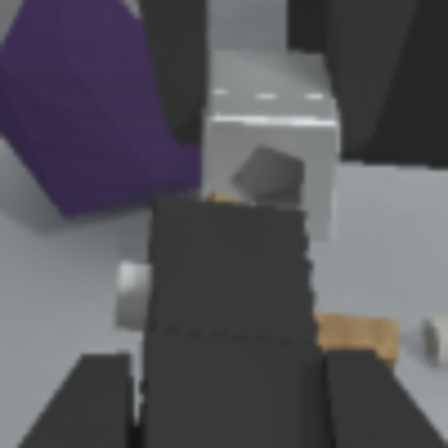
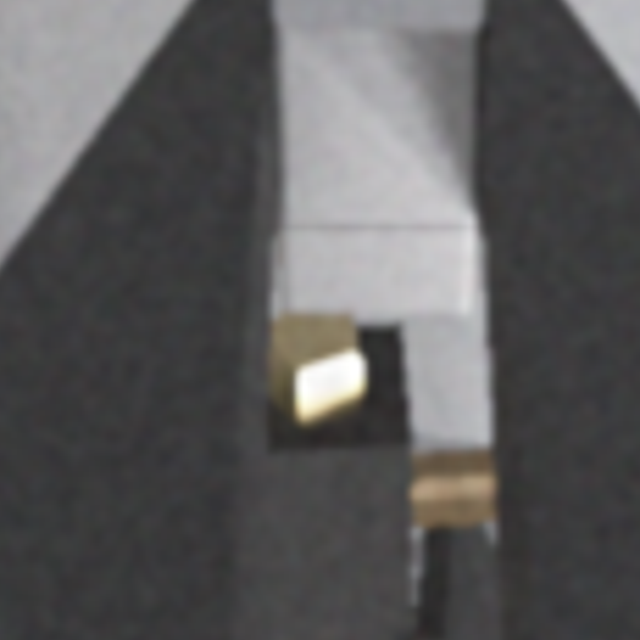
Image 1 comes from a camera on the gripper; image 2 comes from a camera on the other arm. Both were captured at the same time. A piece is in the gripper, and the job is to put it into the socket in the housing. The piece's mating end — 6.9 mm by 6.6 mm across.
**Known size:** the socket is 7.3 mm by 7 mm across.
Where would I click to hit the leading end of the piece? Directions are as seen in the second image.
(312, 330)

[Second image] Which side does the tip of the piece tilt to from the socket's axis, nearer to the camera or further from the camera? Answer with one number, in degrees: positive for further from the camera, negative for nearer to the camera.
-6

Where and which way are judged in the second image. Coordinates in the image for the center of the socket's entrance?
(378, 248)

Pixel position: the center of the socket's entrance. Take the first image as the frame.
(270, 182)

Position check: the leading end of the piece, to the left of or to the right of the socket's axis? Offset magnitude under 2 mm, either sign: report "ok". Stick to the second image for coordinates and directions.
left

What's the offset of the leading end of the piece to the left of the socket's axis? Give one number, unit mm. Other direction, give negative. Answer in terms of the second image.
4

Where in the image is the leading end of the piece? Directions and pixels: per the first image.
(222, 224)

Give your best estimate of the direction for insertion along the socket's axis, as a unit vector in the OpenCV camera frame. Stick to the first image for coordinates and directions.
[-0.03, -0.45, 0.89]

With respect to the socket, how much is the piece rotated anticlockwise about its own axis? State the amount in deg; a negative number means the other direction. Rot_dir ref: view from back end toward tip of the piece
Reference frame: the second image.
-4

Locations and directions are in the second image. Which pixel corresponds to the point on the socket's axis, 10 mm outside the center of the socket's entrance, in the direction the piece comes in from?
(378, 352)

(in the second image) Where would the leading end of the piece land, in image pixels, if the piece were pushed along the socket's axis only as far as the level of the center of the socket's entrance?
(310, 236)

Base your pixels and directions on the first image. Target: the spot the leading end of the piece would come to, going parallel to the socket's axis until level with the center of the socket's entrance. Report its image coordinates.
(221, 191)

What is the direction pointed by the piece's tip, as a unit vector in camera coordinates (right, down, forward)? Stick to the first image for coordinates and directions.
[-0.03, -0.55, 0.84]

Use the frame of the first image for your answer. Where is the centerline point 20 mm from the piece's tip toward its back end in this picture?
(226, 332)
